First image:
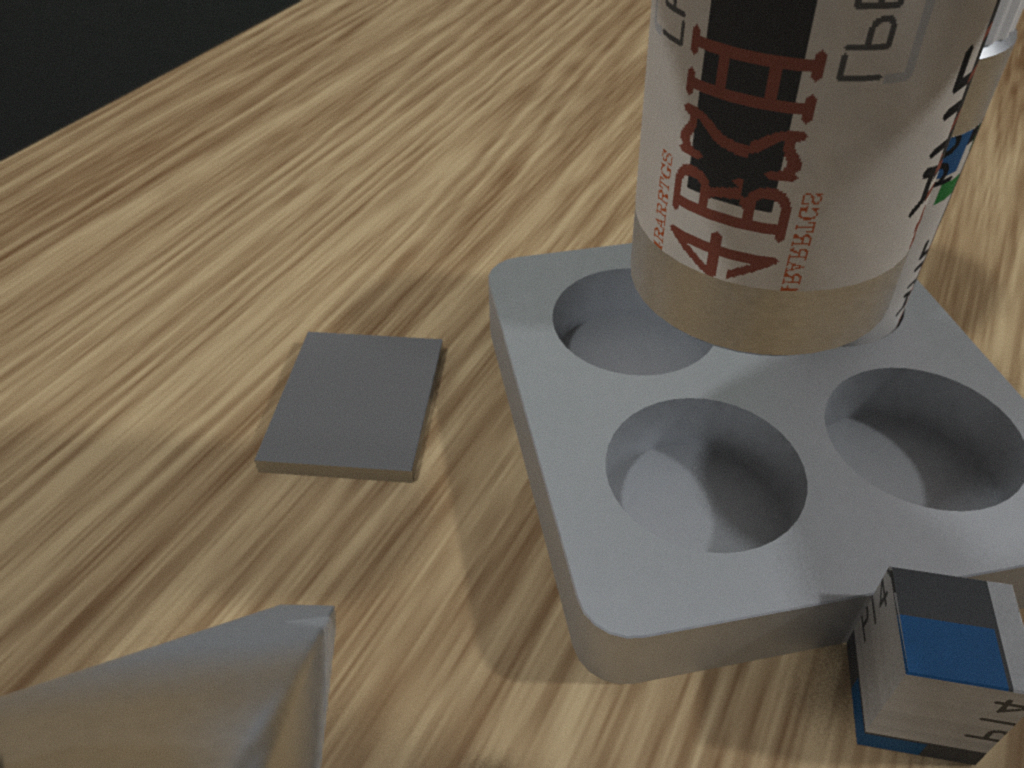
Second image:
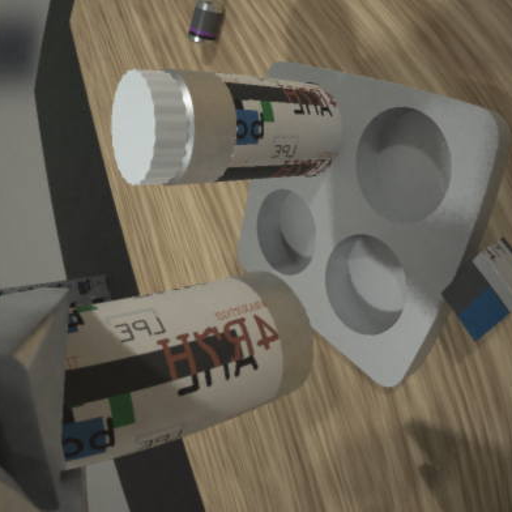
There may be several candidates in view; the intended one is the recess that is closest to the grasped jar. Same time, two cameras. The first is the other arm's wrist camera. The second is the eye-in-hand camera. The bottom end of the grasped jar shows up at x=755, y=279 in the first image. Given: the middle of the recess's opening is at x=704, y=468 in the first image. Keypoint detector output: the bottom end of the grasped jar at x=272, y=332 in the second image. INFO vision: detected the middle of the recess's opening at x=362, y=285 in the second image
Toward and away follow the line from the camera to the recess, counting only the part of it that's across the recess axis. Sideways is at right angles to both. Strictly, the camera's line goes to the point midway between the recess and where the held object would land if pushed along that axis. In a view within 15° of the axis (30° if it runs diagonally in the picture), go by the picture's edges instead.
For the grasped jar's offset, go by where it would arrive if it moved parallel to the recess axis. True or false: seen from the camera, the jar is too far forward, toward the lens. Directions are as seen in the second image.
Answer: True
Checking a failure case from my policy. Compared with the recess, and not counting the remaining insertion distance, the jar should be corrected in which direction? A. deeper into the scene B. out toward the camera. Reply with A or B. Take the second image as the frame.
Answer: A
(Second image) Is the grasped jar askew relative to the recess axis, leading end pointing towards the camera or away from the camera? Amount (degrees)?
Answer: towards, 1 deg
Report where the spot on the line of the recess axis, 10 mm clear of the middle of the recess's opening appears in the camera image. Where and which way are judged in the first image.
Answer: x=711, y=441
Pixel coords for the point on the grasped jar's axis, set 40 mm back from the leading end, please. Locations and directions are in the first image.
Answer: x=801, y=65
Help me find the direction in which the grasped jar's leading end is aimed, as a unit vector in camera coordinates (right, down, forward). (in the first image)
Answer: [0.03, 0.72, 0.69]
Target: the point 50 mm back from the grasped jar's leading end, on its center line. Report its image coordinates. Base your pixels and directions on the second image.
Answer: x=142, y=371
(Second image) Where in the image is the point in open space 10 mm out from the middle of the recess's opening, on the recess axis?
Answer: x=350, y=291
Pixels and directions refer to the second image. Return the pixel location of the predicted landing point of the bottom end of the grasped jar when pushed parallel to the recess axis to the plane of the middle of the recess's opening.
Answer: x=368, y=293
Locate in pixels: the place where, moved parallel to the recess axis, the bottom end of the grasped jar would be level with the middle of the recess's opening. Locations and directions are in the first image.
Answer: x=705, y=484
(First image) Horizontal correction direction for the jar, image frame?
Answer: left
